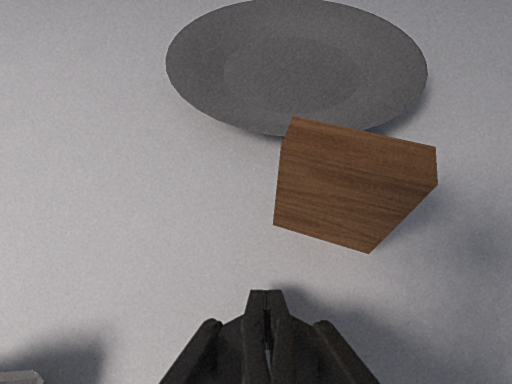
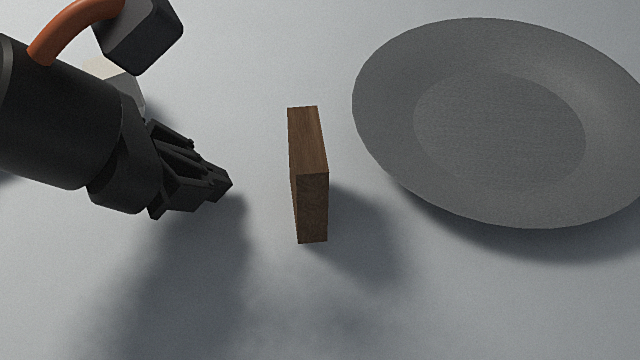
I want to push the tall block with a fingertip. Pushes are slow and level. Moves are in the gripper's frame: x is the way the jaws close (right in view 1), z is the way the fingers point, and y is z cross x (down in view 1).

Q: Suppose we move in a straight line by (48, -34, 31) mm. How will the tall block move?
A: It slides, and turns counterclockwise by about 20° (seen from above).

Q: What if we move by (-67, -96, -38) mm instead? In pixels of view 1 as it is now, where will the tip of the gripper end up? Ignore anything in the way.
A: (52, 86)

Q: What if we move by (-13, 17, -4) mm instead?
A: (238, 343)

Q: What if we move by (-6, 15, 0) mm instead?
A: (253, 334)
